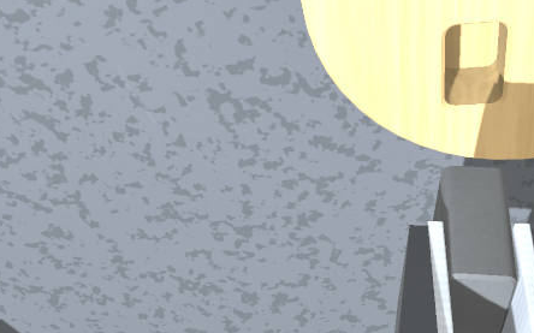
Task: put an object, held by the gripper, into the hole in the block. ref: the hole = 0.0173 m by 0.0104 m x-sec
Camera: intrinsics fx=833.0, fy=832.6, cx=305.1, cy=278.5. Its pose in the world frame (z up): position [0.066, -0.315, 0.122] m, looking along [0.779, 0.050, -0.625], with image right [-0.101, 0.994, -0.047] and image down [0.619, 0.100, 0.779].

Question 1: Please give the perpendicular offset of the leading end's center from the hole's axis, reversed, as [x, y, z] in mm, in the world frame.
[-1.8, 3.5, 0.0]

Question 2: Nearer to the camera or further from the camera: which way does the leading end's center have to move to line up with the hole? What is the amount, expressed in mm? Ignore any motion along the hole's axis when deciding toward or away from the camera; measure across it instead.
Nearer, 1 mm

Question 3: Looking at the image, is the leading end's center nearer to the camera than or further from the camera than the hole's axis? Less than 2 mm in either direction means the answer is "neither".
neither
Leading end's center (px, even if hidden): (465, 203)
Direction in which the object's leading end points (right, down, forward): [0.07, -0.77, 0.64]

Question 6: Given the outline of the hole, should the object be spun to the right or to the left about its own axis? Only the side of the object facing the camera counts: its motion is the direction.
Left

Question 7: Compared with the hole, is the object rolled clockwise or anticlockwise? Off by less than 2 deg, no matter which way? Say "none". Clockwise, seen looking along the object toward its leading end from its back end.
Clockwise

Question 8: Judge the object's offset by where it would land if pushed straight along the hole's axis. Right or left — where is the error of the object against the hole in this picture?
Left
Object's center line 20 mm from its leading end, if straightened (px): (476, 308)
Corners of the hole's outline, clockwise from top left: (445, 27), (509, 23), (502, 105), (444, 108)

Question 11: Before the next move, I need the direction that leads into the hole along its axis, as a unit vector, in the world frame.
[0.00, 0.00, -1.00]
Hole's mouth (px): (475, 68)
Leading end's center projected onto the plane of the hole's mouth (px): (452, 74)
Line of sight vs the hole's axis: 38 deg

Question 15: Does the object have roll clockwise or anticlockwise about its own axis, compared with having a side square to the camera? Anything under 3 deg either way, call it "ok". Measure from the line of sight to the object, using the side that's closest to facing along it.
Clockwise
